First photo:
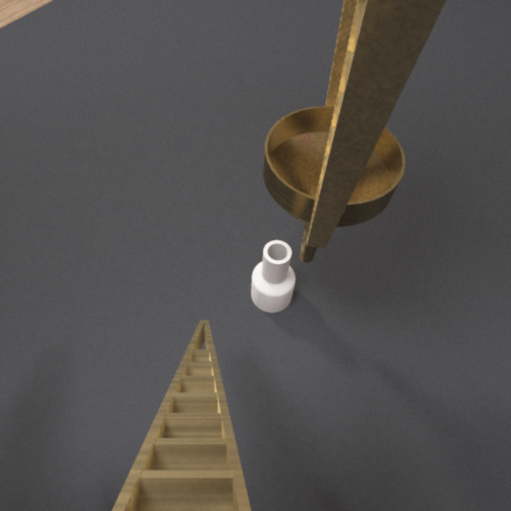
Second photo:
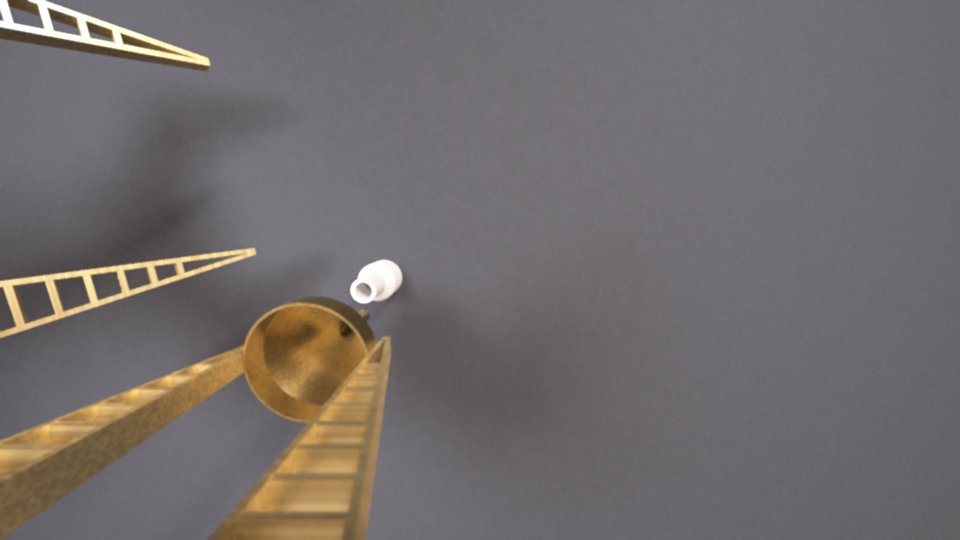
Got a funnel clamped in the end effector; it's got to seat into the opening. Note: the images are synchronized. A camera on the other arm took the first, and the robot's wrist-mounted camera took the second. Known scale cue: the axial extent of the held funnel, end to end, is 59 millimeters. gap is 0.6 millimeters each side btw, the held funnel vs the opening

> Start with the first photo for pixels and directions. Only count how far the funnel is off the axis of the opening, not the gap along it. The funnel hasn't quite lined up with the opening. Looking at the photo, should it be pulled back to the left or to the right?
It should be pulled back to the left.
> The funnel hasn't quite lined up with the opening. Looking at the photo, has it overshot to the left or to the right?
It has overshot to the right.
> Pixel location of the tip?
(306, 256)
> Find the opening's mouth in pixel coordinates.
(277, 251)
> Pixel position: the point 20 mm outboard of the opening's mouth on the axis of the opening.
(281, 223)
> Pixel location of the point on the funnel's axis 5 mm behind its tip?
(308, 250)
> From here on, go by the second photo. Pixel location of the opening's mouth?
(363, 290)
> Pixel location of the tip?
(363, 315)
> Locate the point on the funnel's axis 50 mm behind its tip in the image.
(318, 354)
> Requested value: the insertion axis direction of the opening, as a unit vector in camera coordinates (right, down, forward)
[0.00, -0.16, 0.99]
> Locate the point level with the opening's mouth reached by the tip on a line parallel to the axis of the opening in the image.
(363, 315)
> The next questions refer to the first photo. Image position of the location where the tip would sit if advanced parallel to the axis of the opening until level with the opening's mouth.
(306, 257)
